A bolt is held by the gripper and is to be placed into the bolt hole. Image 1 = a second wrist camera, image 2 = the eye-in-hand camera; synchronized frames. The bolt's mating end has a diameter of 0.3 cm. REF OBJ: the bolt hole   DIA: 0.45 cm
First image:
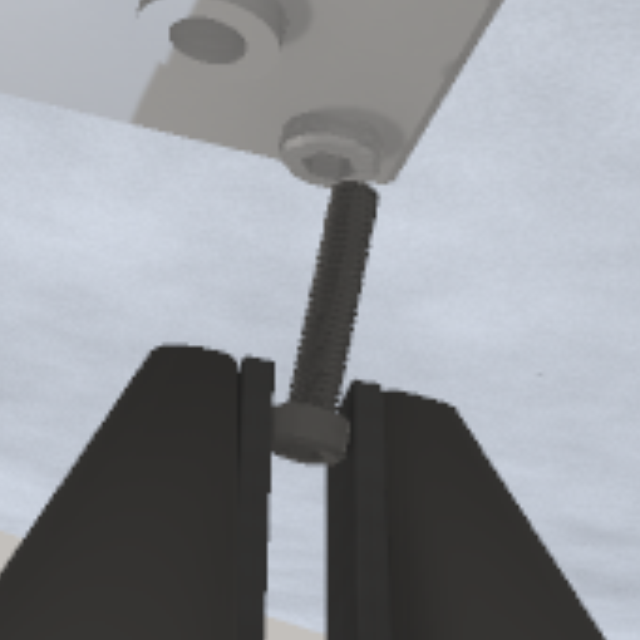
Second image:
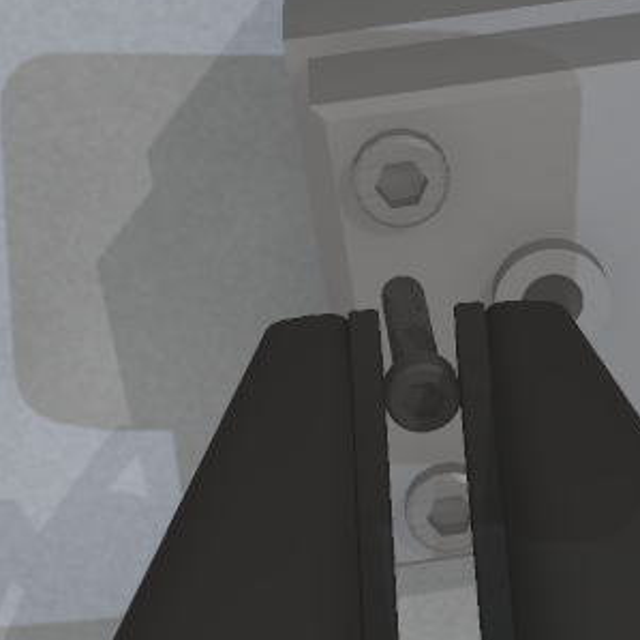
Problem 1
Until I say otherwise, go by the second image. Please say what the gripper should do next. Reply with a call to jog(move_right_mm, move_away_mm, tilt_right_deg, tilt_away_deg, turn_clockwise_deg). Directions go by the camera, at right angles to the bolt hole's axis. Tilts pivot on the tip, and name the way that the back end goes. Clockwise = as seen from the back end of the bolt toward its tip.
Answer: jog(10.1, 5.1, -2, 0, 0)
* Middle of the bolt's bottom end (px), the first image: [355, 192]
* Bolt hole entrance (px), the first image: [207, 41]
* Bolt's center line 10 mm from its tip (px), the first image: [324, 346]
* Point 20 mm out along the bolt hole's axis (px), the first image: [135, 373]
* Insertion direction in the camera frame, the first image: [0.17, -0.94, 0.28]
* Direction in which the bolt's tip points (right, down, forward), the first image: [0.20, -0.94, 0.29]
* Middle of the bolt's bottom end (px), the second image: [402, 294]
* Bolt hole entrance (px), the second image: [552, 302]
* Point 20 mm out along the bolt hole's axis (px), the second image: [589, 430]
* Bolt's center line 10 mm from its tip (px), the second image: [414, 356]
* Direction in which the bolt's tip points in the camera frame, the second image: [-0.16, -0.41, 0.90]
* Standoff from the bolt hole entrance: 5 mm
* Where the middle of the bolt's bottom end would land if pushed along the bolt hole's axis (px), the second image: [399, 268]
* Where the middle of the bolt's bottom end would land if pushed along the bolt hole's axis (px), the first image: [367, 122]

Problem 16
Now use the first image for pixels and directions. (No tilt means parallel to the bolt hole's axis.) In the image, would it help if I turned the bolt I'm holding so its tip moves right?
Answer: No
